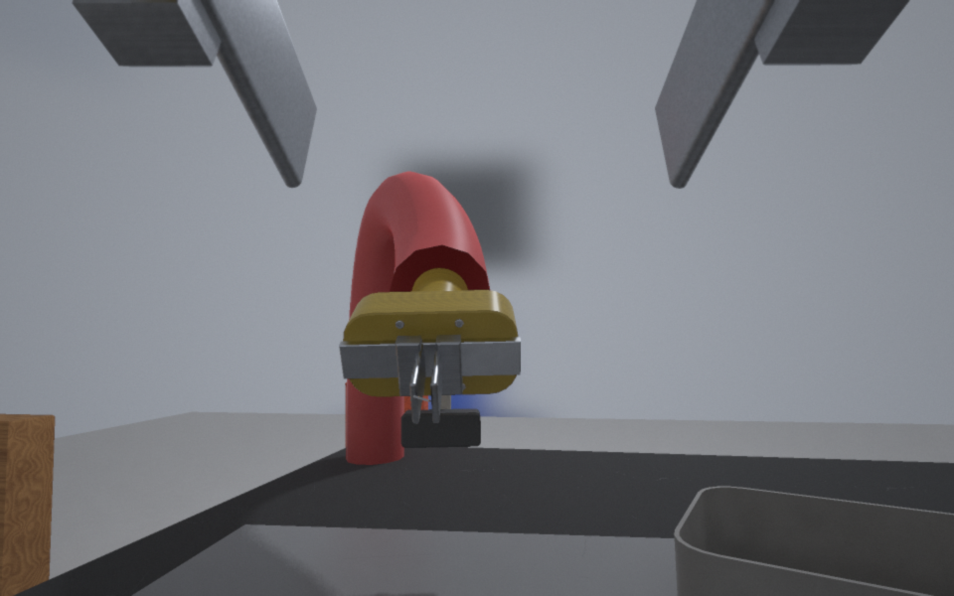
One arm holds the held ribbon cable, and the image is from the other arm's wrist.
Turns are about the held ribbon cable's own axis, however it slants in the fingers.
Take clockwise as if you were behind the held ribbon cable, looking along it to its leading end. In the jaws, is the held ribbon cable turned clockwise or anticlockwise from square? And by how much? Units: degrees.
18° anticlockwise
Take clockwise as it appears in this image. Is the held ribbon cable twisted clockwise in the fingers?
Yes
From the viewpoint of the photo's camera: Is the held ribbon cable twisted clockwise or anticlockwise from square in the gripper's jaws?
Clockwise
